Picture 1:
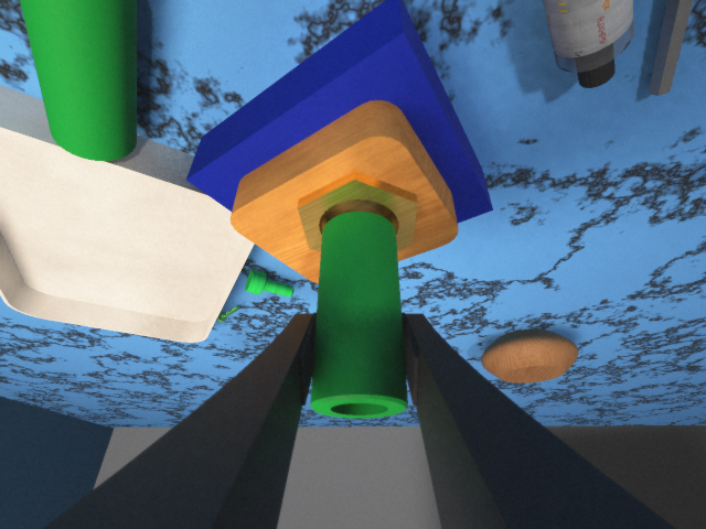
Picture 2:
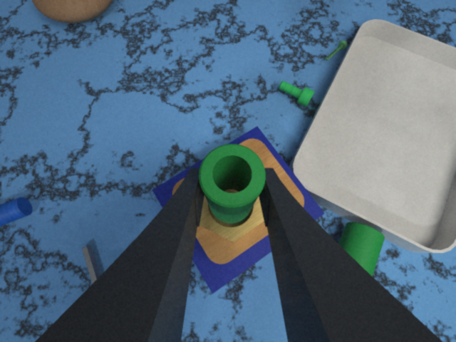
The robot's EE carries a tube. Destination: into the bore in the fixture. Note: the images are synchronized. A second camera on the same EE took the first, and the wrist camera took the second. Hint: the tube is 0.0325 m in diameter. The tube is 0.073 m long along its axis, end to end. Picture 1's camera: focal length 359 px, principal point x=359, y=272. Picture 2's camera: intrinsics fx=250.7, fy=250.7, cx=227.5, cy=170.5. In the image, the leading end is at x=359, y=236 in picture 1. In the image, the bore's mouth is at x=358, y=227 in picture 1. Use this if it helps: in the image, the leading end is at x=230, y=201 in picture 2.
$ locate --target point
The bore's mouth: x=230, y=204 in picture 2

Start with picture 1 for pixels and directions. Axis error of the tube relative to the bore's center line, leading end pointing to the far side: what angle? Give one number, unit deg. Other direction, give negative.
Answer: 0

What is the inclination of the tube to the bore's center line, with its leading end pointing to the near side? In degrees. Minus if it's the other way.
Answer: 0
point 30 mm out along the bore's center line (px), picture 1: x=358, y=286
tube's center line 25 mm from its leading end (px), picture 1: x=359, y=285
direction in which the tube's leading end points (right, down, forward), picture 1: [0.00, -0.84, 0.54]
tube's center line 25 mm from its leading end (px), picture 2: x=231, y=194
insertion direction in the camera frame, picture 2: [0.00, 0.30, 0.95]
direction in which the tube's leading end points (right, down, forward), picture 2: [0.00, 0.30, 0.95]
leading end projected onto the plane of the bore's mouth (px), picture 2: x=230, y=202
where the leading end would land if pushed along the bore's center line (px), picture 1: x=359, y=229
